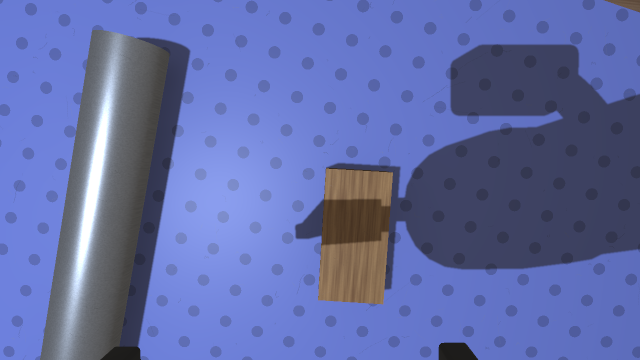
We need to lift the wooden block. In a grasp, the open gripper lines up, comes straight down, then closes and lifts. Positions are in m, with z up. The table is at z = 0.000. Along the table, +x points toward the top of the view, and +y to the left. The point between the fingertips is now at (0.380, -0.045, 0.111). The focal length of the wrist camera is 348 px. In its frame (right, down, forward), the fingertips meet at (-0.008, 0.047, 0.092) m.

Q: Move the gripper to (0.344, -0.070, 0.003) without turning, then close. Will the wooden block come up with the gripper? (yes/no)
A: no

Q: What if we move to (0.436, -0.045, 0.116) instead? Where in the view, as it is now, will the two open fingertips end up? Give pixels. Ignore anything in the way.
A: (123, 146) and (450, 140)

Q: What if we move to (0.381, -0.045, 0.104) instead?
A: (154, 341) and (430, 337)

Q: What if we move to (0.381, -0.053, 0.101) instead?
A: (186, 338) and (455, 335)

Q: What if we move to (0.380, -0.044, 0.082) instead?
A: (185, 311) and (410, 308)

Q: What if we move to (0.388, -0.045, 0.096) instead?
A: (167, 305) and (421, 301)

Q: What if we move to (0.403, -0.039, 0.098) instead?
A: (144, 260) and (407, 256)
